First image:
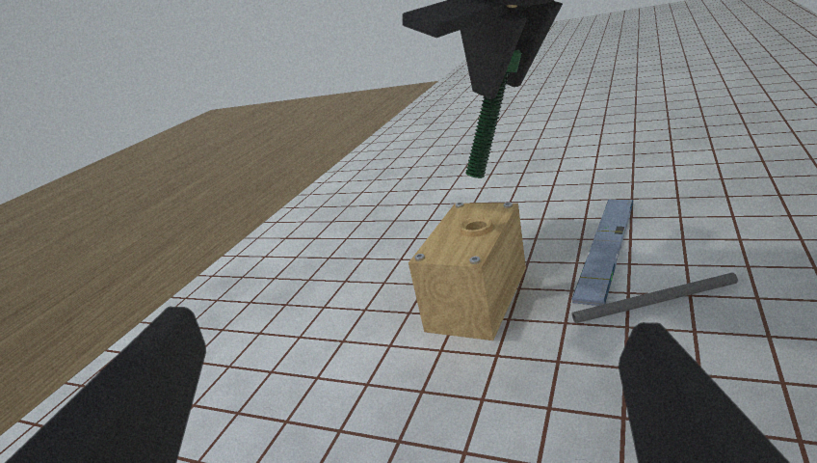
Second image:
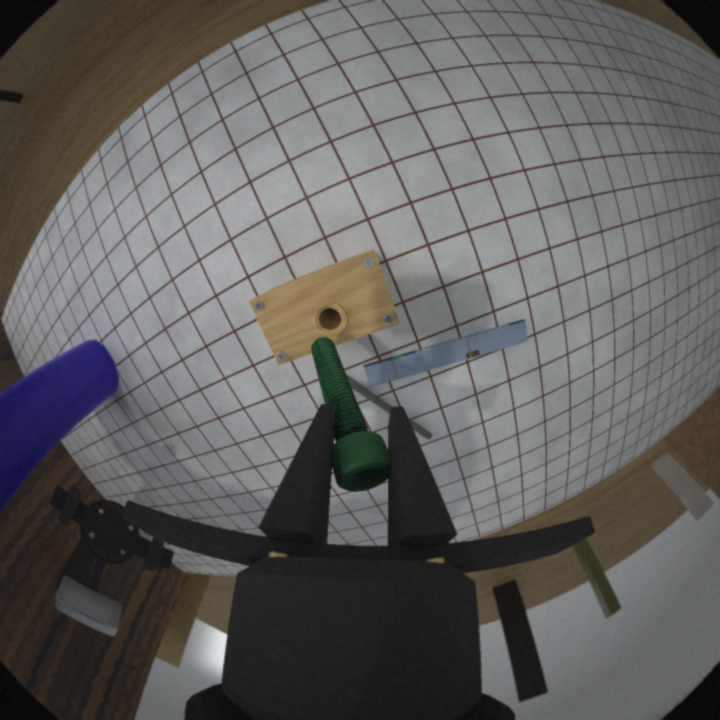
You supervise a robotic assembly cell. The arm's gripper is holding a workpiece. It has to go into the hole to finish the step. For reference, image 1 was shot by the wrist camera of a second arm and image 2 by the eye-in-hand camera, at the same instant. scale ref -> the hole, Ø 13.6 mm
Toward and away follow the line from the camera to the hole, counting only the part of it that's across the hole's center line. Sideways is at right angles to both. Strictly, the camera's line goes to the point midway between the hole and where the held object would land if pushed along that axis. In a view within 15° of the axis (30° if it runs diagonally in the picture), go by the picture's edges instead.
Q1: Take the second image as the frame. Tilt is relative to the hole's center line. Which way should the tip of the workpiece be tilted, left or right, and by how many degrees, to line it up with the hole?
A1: Right, 21 degrees
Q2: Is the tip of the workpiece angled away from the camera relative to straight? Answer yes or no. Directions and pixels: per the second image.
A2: no
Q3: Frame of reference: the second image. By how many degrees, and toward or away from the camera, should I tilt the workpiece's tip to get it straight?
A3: 5 degrees, away from the camera.
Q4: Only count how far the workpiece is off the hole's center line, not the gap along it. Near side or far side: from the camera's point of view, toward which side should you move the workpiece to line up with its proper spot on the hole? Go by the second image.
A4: Near side
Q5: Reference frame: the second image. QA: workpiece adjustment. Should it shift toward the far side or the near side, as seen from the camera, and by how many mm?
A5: Near side, 4.0 mm
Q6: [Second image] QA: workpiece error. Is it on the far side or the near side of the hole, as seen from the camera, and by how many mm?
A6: Far side, 4.0 mm
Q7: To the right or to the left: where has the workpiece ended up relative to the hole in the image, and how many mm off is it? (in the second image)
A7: To the right, 2.6 mm
